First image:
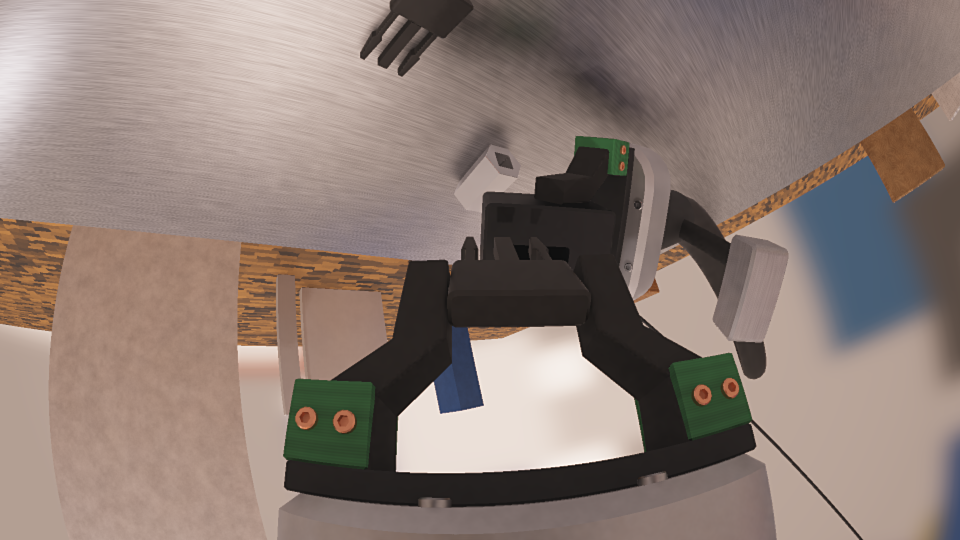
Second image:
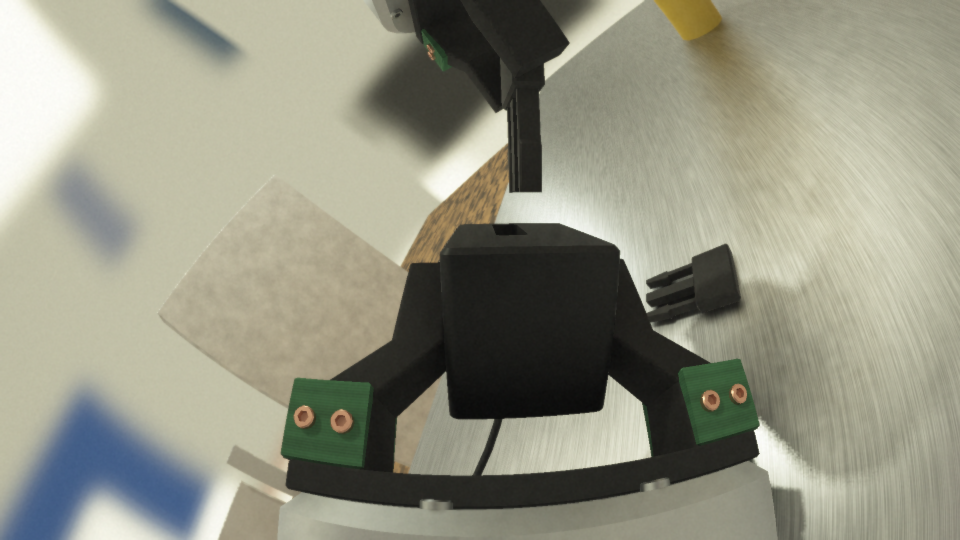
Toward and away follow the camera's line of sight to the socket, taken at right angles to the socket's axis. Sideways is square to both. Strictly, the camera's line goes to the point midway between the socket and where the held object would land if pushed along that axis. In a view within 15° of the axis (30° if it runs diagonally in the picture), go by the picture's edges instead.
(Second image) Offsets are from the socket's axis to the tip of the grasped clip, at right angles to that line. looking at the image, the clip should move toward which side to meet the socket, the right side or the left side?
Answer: the left side
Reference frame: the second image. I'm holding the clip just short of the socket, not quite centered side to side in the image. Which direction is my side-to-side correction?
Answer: Leftward.
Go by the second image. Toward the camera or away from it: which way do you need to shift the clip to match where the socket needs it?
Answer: Toward
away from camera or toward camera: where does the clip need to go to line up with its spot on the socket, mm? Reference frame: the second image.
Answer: toward camera, 14.4 mm
